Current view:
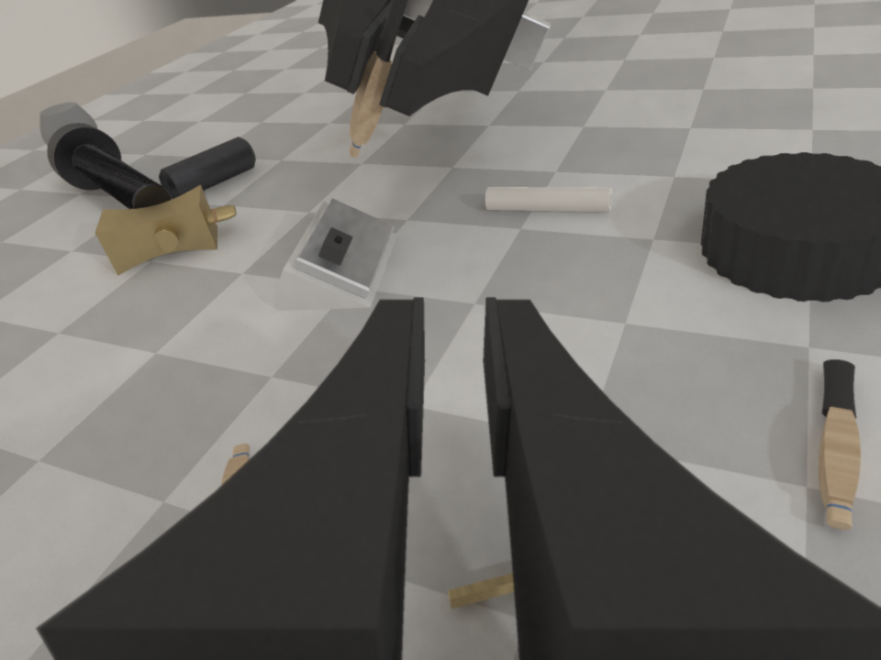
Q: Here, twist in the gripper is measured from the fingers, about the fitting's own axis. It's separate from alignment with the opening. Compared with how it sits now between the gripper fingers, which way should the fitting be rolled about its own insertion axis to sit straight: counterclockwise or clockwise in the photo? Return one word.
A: clockwise
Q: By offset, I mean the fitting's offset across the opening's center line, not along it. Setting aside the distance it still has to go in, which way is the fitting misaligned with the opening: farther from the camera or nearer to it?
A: Farther
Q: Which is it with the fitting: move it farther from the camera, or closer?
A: Move it closer to the camera, 1.9 mm.
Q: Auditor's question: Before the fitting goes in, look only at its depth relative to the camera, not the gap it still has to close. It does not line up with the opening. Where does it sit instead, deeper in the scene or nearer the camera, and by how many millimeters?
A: Deeper in the scene, 1.9 mm
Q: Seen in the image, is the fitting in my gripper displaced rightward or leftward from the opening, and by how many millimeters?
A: Leftward, 5.0 mm
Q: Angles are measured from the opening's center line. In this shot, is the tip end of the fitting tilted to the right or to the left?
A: It's tilted to the right.
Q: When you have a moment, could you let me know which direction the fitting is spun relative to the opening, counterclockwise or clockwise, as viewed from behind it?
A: Counterclockwise
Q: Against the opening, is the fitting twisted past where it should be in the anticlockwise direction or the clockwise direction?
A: anticlockwise
